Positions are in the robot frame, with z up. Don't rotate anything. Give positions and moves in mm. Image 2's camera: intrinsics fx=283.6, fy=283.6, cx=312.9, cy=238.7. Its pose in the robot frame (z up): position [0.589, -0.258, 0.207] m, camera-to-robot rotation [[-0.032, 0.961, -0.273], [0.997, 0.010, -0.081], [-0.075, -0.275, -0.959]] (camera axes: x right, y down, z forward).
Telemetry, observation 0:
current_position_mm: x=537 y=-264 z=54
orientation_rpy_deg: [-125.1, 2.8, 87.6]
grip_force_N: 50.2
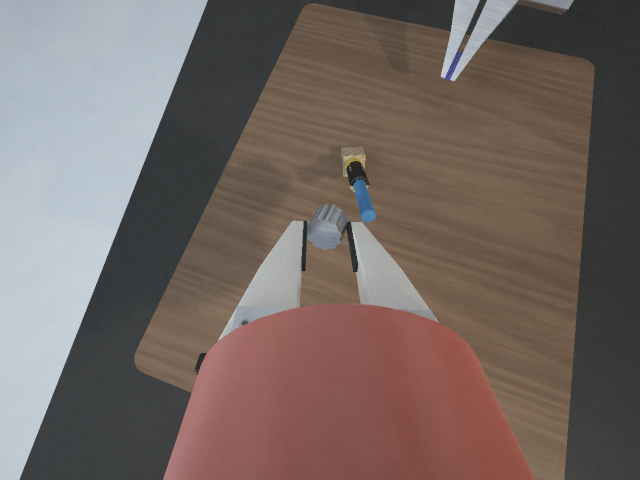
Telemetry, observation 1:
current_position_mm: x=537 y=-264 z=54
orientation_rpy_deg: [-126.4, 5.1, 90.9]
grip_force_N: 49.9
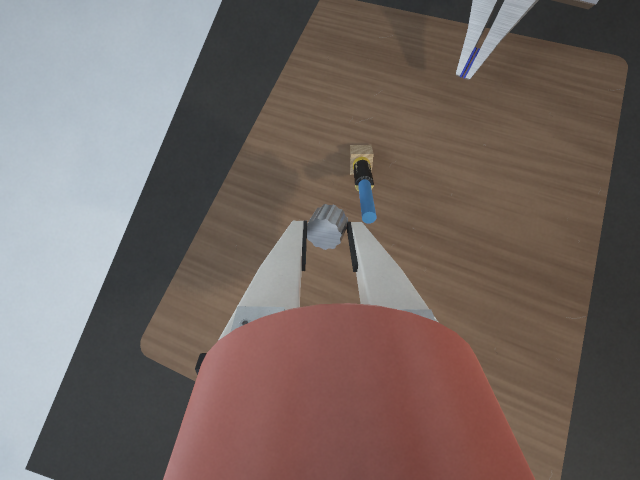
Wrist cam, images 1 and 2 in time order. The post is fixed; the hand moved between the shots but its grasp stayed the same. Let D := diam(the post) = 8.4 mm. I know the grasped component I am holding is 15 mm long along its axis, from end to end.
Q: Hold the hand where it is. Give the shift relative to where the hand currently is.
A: x=0 y=0 z=0
